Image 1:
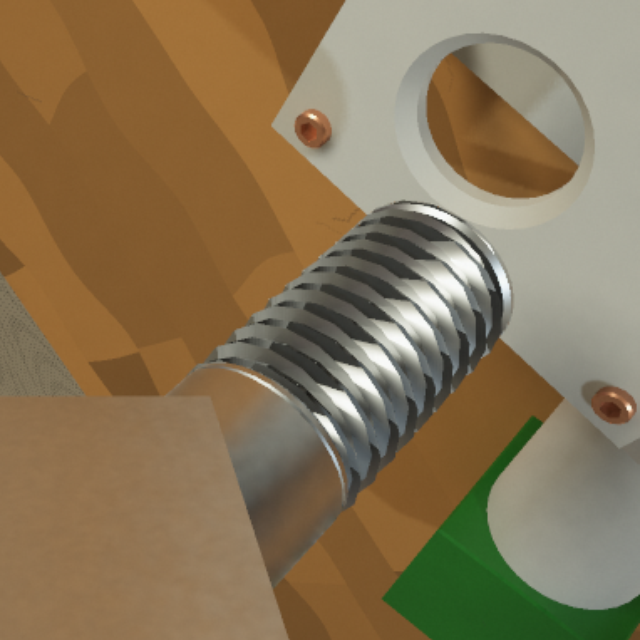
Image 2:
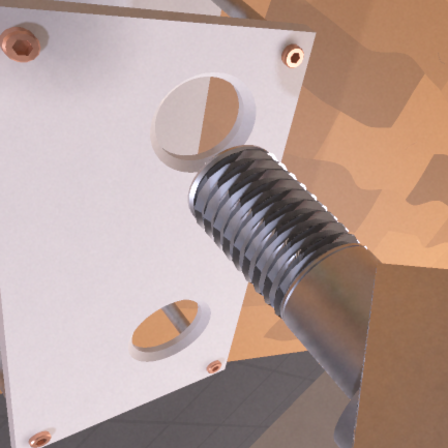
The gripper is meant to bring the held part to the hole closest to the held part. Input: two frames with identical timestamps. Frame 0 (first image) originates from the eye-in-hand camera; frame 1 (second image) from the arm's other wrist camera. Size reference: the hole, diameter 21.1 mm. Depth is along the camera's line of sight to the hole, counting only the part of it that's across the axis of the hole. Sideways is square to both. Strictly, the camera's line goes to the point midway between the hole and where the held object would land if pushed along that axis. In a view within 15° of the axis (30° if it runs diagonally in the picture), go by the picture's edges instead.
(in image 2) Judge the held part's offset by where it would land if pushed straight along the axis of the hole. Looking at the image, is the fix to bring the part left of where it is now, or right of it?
The fix is to bring it right.

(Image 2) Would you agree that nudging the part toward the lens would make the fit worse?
Yes

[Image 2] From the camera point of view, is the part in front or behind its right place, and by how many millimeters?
In front, 5 mm
